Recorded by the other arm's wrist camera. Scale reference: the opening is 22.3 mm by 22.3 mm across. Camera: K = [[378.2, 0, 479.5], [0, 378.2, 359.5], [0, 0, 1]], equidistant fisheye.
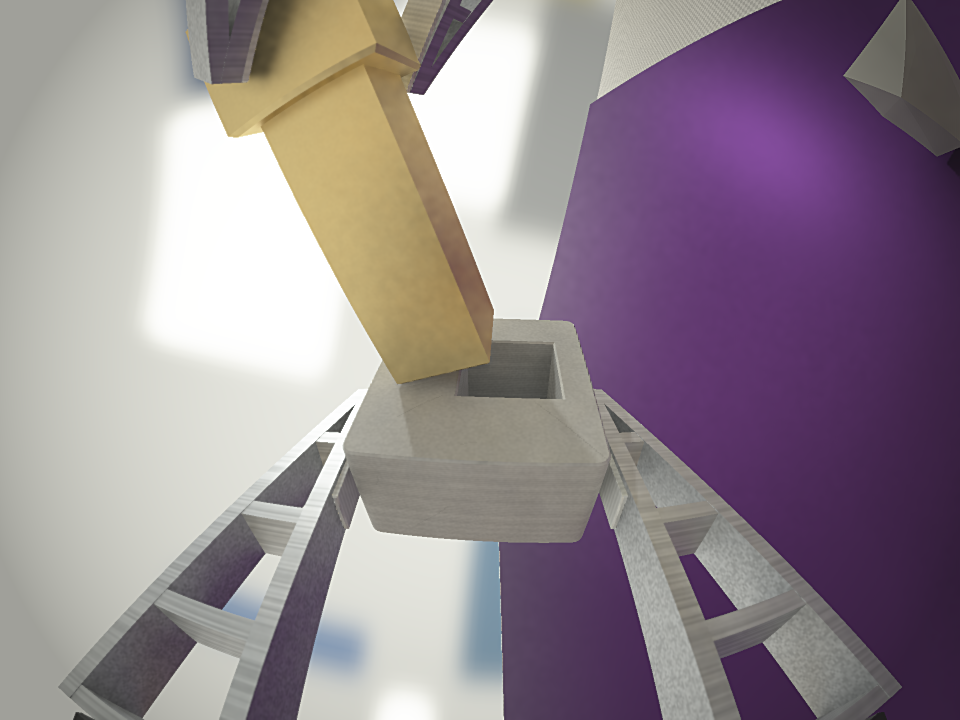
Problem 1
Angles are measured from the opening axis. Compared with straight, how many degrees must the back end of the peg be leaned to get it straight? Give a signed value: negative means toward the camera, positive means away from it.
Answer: +2°

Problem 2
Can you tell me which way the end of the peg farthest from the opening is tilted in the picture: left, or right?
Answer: Left

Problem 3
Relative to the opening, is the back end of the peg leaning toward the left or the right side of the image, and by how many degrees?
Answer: Toward the left side, 19 degrees

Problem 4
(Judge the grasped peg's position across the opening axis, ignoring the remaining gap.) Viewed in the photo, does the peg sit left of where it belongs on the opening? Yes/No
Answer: Yes

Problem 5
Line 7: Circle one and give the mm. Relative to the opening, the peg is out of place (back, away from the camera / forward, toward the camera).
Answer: Back, away from the camera, 2 mm

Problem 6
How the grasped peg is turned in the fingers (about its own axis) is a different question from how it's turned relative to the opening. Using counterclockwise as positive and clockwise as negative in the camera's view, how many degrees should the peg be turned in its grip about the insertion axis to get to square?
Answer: -24°

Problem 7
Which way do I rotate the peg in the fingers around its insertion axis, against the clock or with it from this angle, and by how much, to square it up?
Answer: With the clock, 24°

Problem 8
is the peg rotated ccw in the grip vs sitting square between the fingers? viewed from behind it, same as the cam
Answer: yes
